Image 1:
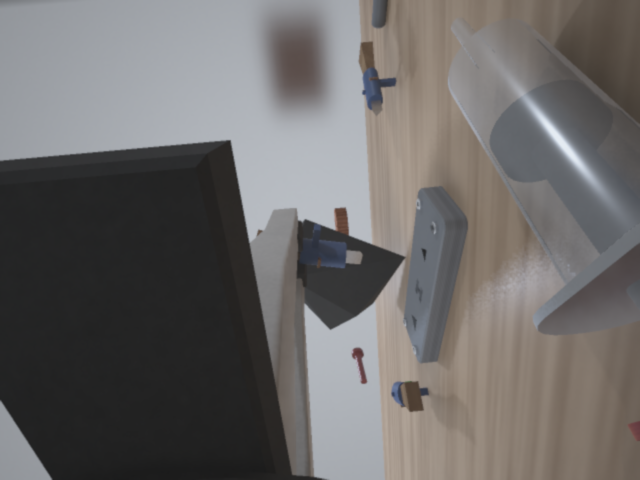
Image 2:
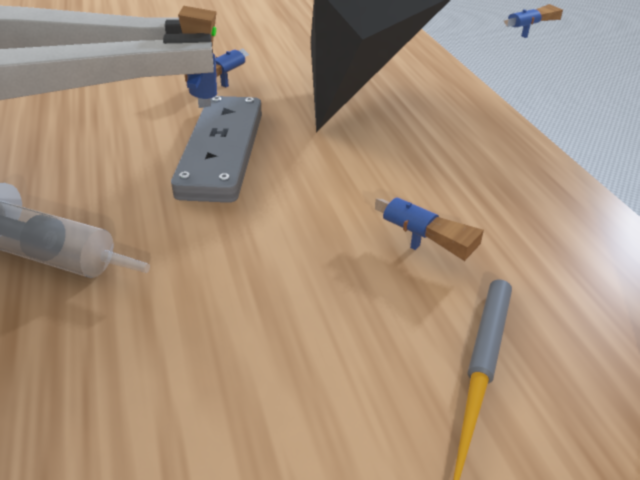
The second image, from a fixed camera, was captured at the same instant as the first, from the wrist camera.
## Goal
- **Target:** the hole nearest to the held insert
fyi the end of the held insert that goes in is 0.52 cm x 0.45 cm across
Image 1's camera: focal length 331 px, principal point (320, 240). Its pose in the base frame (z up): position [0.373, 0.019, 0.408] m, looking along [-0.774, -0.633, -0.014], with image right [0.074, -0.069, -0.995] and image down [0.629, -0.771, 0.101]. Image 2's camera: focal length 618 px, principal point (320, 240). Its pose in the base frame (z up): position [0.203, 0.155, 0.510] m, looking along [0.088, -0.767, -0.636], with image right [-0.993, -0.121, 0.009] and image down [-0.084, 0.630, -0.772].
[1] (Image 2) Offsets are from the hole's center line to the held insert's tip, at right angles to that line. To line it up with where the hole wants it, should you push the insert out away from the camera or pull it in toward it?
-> Push out
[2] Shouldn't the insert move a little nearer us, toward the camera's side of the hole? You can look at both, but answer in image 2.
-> No
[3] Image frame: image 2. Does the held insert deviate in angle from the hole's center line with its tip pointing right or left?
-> Left
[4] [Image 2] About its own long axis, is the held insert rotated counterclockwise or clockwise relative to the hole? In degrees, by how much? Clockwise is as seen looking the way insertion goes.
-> Clockwise, 5.5 degrees
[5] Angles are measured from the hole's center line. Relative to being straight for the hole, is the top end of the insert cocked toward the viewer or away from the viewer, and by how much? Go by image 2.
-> Toward the viewer, 11.8°
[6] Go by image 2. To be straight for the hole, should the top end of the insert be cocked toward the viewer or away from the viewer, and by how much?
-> Away from the viewer, 11.8°
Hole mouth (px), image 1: (424, 253)
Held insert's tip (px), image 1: (361, 257)
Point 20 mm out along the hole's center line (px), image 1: (374, 258)
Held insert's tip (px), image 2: (203, 105)
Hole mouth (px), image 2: (210, 155)
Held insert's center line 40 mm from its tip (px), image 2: (197, 16)
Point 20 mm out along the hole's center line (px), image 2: (205, 114)
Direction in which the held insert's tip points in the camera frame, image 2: [-0.09, 0.63, 0.77]
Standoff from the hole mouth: 25.1 mm
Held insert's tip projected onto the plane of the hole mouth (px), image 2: (210, 157)
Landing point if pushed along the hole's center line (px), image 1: (424, 250)
